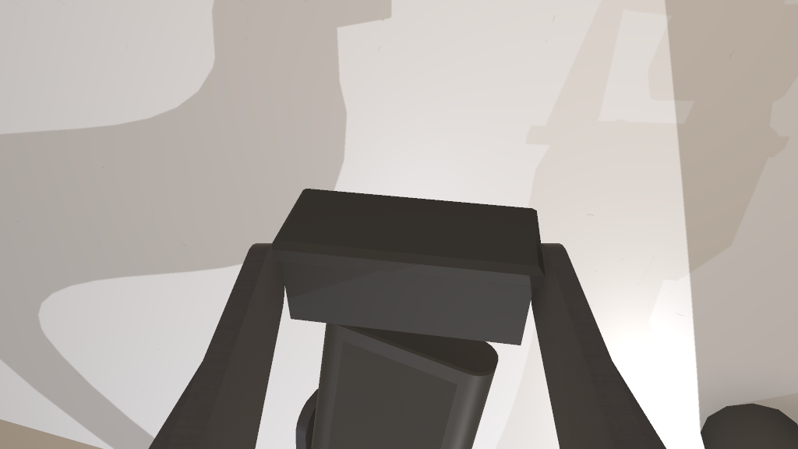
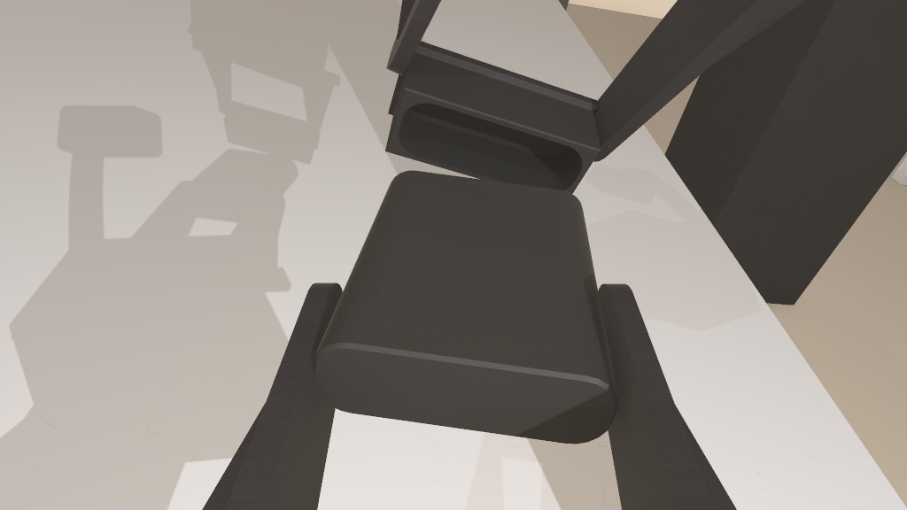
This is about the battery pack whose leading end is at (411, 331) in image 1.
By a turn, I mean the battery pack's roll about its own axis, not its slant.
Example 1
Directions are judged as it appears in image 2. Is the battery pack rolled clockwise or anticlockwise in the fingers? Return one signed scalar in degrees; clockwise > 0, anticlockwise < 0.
6
